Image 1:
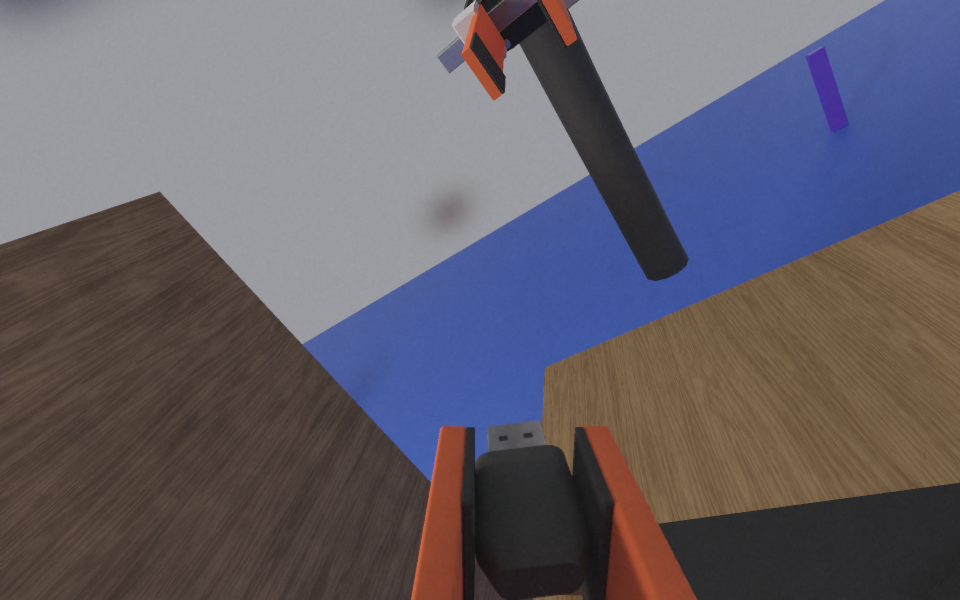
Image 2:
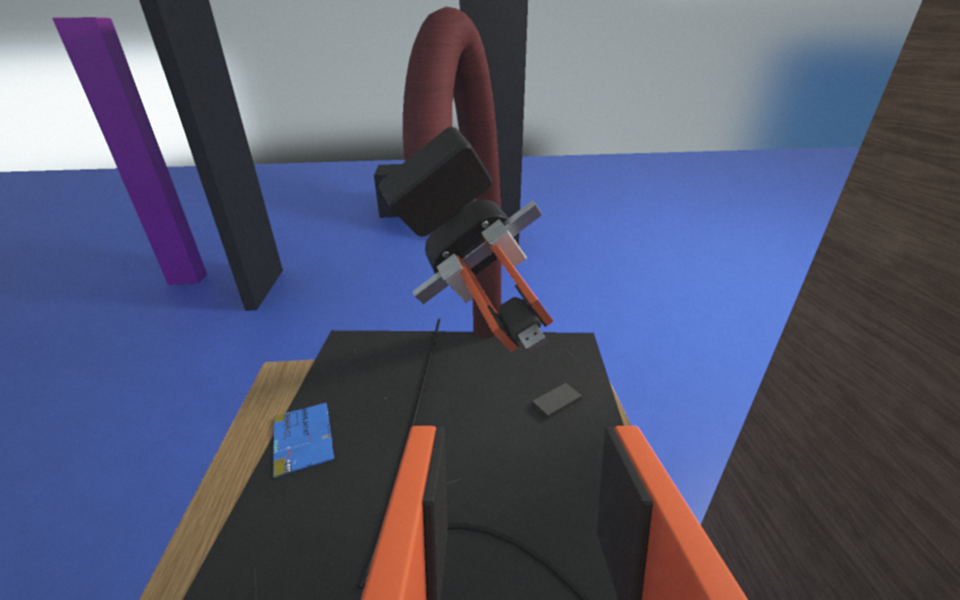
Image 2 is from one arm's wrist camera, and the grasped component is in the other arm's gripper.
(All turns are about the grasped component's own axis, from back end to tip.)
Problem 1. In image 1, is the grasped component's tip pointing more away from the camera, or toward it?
Away
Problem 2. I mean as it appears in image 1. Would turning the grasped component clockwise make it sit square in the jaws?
Yes
